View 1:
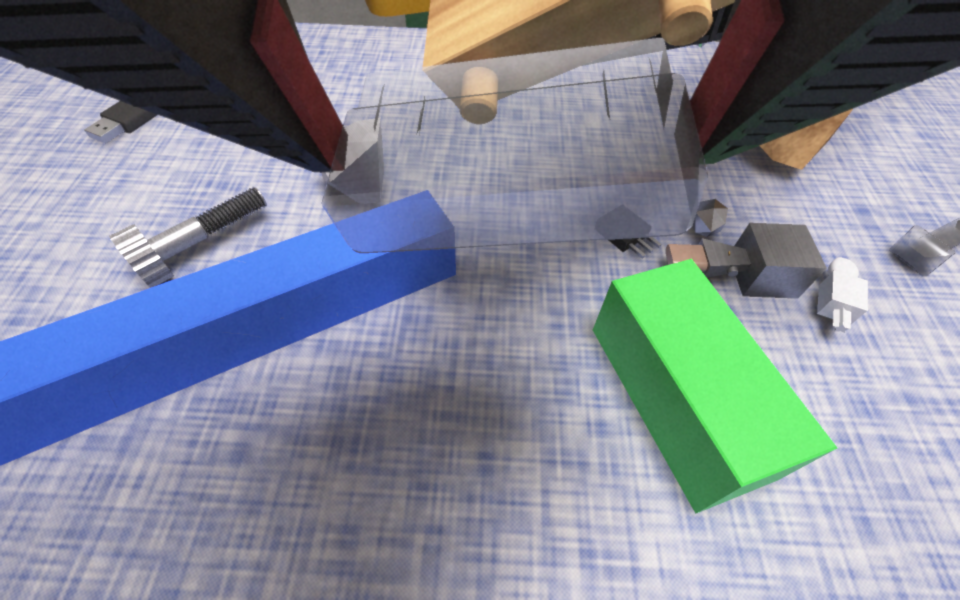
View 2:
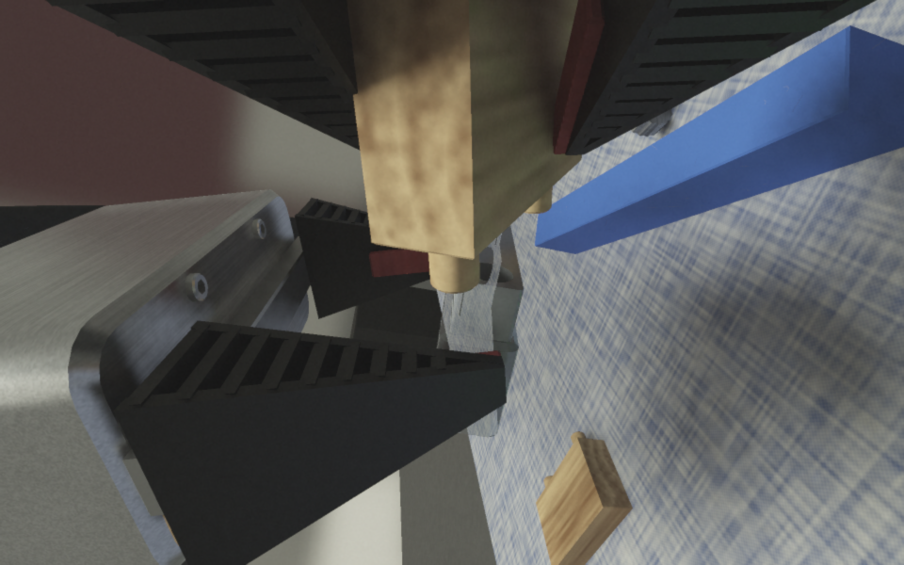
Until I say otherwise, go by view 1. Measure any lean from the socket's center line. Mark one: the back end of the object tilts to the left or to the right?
right
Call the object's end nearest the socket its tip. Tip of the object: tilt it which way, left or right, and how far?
2° to the right
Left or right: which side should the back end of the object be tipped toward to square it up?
Left
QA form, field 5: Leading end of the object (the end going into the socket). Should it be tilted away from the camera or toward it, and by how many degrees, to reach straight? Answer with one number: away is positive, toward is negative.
-11°
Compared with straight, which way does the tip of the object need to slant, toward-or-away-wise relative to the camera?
Toward the camera
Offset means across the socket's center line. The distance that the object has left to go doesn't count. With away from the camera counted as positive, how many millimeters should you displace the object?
-1.4 mm
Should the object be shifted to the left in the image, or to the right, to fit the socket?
It should be shifted to the left.
